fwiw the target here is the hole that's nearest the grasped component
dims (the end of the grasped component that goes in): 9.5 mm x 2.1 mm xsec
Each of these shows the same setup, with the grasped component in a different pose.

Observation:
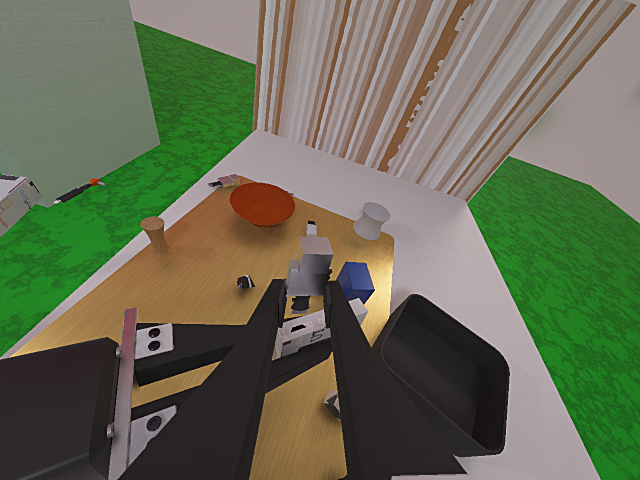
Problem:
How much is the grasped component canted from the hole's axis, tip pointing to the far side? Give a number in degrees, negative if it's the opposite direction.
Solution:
-0.3

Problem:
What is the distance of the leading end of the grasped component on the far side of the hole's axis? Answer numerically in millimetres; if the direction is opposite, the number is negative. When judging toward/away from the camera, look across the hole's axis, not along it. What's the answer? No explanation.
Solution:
4.6

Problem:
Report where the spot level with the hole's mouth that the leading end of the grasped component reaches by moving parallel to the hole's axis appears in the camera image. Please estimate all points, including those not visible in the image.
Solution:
(297, 320)

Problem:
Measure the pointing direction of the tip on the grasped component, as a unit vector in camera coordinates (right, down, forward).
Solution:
[-0.21, 0.76, 0.61]

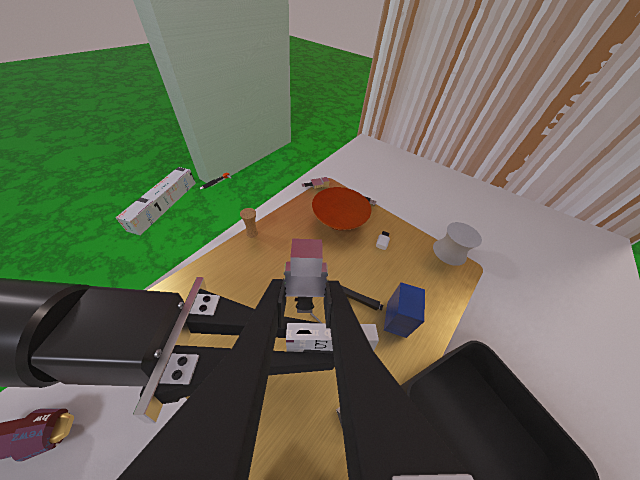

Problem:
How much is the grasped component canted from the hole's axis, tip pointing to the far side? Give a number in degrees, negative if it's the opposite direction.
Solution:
0.0

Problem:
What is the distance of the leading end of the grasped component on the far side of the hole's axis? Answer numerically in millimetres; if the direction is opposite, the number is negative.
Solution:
0.0

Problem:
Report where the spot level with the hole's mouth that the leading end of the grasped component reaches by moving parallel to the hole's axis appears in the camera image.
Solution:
(304, 331)

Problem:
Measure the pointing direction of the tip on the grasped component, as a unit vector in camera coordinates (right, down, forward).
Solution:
[-0.07, 0.73, 0.68]

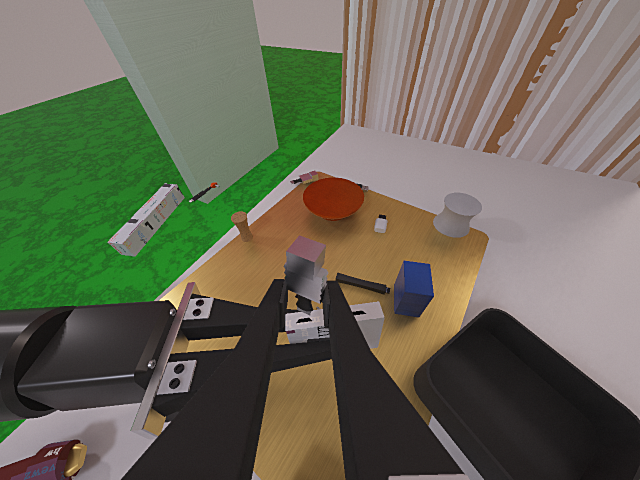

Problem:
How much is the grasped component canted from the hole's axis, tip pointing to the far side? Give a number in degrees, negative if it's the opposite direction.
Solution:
2.2

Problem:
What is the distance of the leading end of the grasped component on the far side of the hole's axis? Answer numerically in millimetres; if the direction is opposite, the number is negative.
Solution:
-0.7

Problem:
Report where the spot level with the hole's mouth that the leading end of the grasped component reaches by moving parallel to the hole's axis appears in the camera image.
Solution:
(306, 320)

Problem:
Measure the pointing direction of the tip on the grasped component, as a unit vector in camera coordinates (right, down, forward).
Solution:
[-0.07, 0.73, 0.68]
